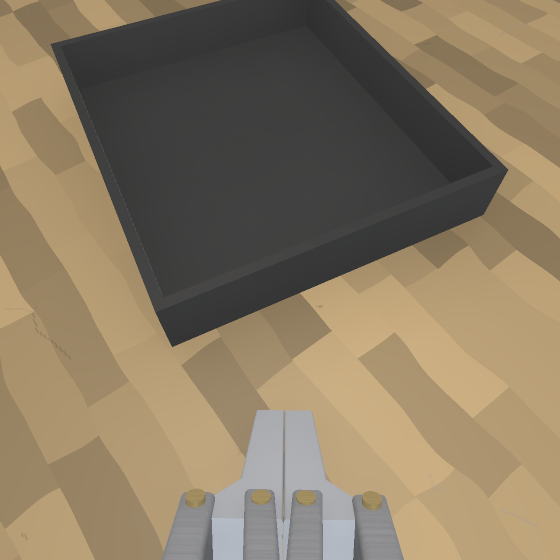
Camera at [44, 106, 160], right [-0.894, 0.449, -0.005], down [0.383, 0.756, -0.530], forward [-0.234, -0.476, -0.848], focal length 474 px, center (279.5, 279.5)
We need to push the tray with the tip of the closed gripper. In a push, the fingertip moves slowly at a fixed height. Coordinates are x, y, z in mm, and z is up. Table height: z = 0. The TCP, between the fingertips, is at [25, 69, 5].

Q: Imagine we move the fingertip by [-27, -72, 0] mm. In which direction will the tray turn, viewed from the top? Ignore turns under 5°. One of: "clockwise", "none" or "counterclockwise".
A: none
